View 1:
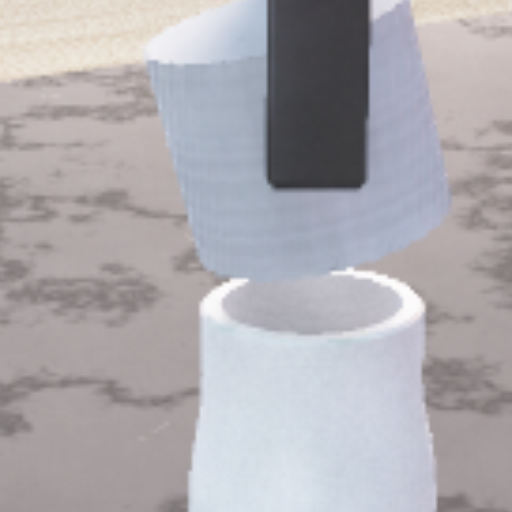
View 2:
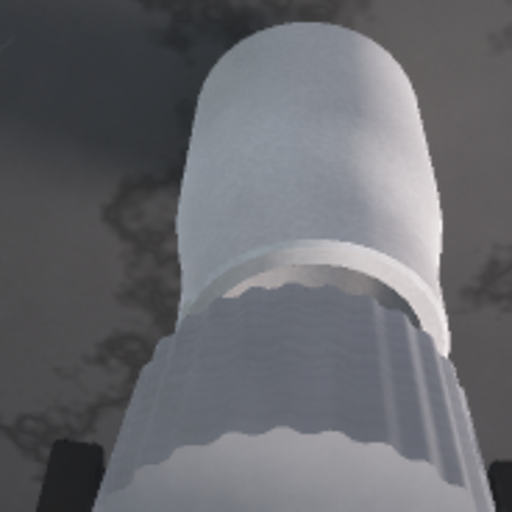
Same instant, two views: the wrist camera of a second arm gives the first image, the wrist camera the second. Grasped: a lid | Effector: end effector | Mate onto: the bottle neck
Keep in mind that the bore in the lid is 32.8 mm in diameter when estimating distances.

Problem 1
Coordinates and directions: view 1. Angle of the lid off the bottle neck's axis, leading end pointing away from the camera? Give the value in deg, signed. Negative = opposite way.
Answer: 3
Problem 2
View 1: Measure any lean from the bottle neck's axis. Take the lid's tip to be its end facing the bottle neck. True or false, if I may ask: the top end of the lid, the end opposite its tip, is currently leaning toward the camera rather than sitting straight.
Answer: True
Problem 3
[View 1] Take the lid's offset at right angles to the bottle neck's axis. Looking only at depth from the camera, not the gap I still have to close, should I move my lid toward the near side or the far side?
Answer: Toward the far side.
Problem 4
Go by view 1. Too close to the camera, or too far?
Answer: Too close.
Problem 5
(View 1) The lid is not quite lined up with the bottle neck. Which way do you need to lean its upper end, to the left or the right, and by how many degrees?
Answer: To the right, 13°
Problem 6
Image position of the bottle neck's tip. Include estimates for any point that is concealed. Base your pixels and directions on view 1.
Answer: (312, 301)
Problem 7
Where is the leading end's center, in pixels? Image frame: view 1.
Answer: (325, 226)
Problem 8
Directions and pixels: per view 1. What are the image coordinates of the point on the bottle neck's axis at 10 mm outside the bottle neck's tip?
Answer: (311, 235)
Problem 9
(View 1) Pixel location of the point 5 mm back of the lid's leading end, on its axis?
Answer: (317, 193)
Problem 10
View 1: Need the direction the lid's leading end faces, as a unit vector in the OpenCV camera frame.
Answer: [0.21, 0.91, 0.36]
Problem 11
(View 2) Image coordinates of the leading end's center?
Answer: (299, 432)
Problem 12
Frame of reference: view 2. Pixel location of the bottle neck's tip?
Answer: (312, 354)
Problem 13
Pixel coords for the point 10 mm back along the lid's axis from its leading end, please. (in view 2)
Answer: (297, 480)
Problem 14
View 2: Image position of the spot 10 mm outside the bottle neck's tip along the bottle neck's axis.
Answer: (313, 410)
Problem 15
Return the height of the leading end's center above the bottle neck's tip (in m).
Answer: 0.012
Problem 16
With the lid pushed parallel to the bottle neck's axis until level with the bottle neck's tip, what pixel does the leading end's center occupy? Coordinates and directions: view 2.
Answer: (298, 365)
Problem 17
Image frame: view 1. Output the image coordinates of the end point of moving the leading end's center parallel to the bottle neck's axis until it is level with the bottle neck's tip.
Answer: (325, 304)
